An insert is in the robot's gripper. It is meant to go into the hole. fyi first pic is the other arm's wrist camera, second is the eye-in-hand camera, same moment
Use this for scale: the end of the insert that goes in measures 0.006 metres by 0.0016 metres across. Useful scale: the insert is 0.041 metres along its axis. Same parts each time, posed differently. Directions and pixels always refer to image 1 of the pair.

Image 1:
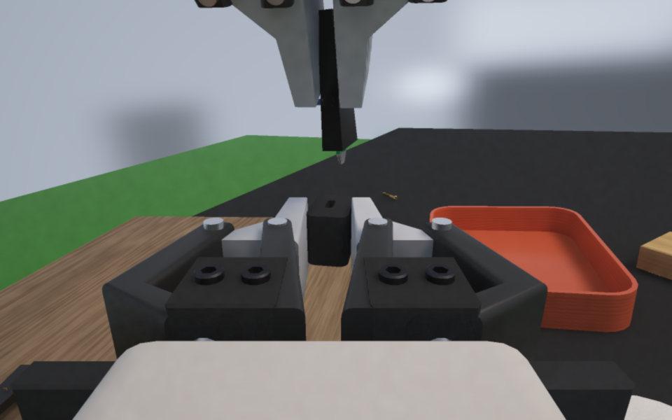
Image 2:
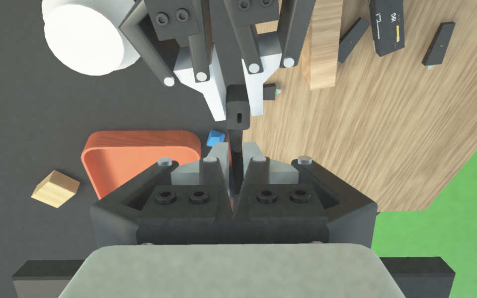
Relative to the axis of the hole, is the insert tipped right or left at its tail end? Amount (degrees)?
Left, 4°
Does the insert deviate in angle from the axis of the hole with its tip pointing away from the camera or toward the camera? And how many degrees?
Toward, 1°
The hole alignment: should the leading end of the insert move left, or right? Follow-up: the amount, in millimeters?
Left, 3.7 mm
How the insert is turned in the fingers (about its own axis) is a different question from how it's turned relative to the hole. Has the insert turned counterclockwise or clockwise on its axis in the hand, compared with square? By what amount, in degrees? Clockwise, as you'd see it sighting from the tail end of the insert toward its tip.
Clockwise, 9°
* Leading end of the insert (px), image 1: [342, 163]
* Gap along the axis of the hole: 13.2 mm

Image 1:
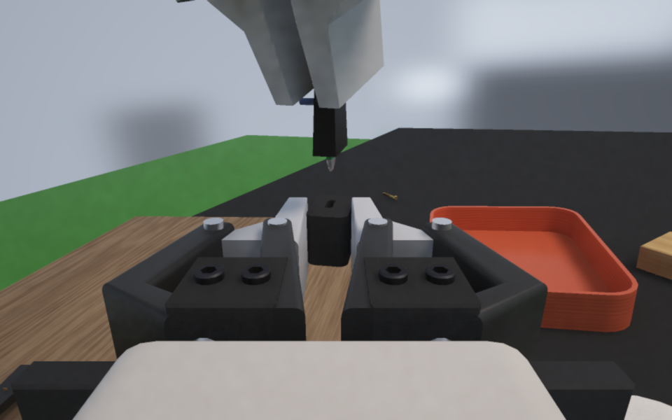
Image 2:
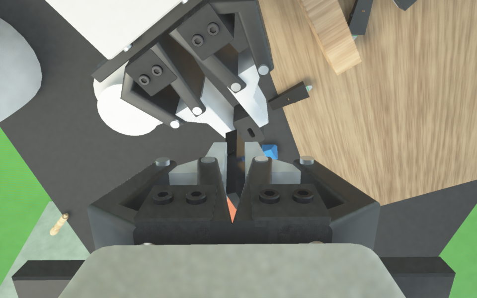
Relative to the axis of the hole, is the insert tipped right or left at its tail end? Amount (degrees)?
0°
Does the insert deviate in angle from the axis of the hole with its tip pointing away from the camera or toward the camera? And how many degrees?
0°
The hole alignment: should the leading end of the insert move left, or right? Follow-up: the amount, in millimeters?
Left, 0.5 mm
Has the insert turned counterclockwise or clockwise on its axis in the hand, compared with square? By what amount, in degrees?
Counterclockwise, 21°
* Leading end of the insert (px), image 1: [331, 169]
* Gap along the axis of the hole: 14.1 mm

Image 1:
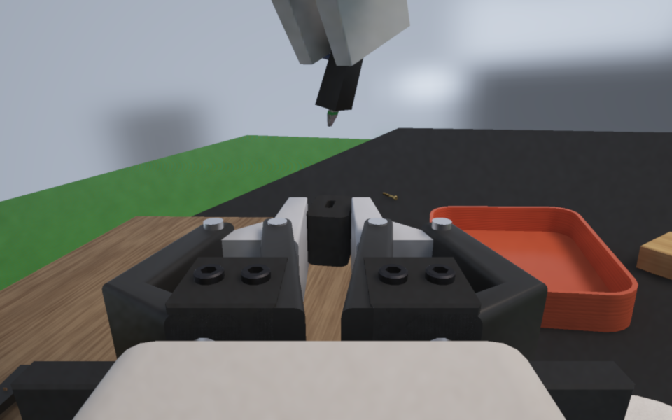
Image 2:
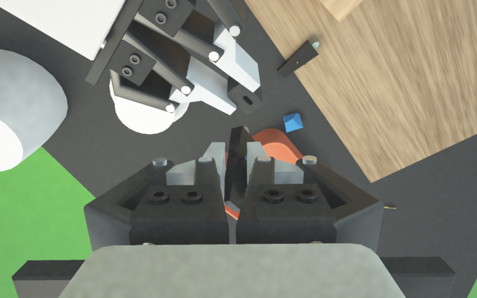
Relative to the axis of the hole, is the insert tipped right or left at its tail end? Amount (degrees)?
Right, 15°
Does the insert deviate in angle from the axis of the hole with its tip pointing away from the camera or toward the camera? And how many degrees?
0°
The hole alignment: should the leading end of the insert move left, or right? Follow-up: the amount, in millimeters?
Left, 0.1 mm
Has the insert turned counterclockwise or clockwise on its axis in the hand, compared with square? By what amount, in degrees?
Counterclockwise, 30°
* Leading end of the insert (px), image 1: [329, 126]
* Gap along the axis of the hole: 24.2 mm

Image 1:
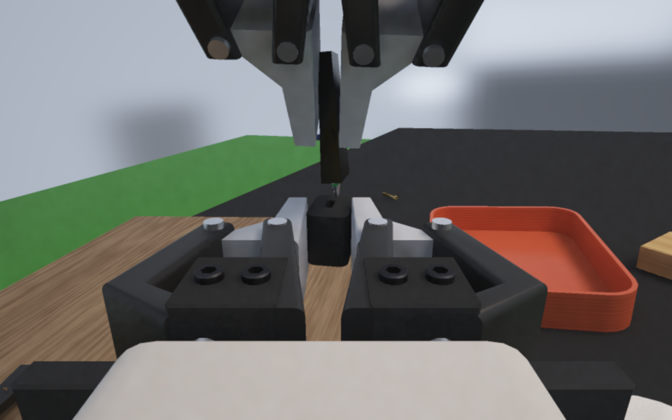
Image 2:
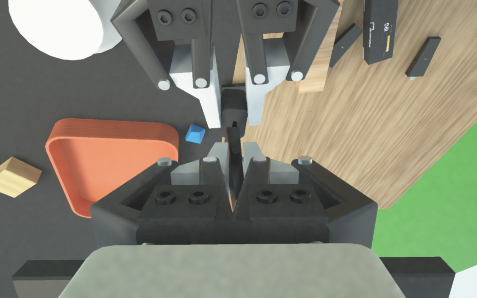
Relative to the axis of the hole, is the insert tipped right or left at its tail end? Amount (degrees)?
Left, 3°
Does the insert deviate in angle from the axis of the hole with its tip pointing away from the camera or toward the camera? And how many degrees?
Toward, 5°
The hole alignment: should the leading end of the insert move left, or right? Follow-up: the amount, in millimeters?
Left, 2.2 mm
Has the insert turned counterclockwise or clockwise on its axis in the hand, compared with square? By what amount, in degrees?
Clockwise, 8°
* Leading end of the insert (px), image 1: [337, 195]
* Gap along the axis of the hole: 3.0 mm

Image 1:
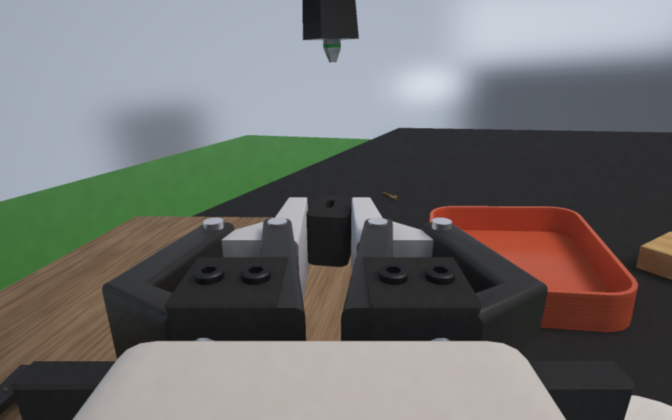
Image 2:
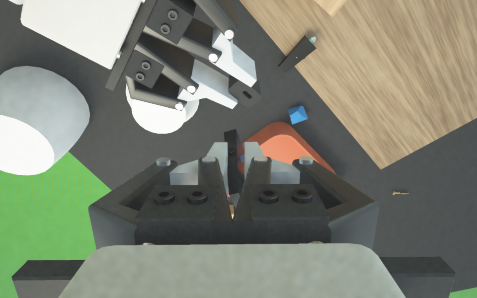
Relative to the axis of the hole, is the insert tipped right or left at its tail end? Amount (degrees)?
Left, 3°
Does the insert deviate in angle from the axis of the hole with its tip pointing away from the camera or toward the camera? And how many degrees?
Toward, 1°
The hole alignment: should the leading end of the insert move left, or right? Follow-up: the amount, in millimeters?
Left, 1.2 mm
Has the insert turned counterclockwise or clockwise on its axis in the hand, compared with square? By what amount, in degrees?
Counterclockwise, 16°
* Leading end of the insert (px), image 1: [332, 62]
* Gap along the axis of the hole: 41.6 mm

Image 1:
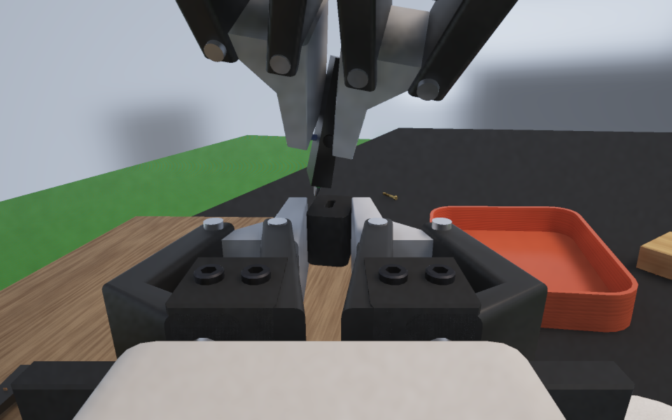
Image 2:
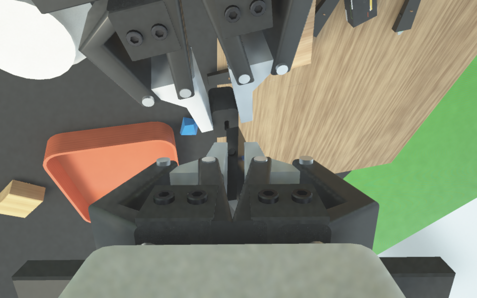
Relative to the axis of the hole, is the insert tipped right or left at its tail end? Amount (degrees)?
Right, 11°
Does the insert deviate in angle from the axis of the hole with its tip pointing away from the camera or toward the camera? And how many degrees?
Away, 2°
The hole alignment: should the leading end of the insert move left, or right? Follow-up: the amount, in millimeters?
Right, 4.5 mm
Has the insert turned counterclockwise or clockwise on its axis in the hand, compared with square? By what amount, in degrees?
Counterclockwise, 17°
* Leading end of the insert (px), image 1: [315, 194]
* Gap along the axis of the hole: 2.3 mm
